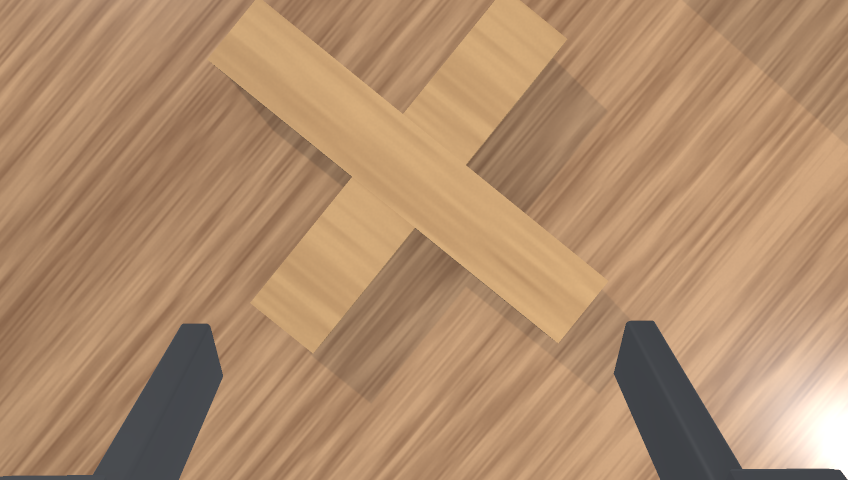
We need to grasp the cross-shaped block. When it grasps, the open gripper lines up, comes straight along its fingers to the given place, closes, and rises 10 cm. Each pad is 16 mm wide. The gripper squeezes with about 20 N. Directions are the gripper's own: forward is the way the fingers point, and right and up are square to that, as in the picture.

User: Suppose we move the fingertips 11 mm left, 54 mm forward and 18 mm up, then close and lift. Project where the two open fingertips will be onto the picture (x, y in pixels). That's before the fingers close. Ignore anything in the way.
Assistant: (228, 176) and (534, 175)

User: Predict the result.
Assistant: It's held firmly, and lifts cleanly.

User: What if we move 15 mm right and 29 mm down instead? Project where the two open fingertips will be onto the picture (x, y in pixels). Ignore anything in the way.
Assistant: (301, 437) and (657, 434)

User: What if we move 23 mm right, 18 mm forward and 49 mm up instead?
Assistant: (313, 106) and (746, 106)
